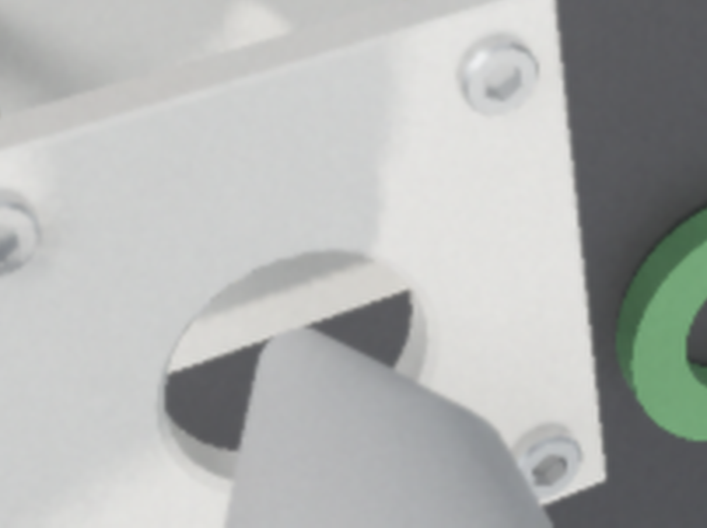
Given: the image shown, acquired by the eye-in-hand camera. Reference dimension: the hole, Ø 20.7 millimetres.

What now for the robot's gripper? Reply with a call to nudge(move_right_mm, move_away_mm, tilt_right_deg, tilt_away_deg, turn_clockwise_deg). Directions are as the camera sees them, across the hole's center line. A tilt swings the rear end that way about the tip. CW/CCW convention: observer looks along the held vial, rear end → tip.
nudge(0.1, 9.0, 0, -1, 0)
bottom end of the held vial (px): x=292, y=357
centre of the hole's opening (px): x=302, y=375
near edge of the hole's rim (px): x=258, y=276
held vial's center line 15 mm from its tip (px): x=357, y=501
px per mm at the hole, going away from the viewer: 10.2

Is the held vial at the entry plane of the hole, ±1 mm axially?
no
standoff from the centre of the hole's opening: 8 mm
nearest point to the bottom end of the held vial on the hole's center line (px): x=333, y=445
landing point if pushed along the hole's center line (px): x=263, y=289
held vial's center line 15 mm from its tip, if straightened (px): x=355, y=499
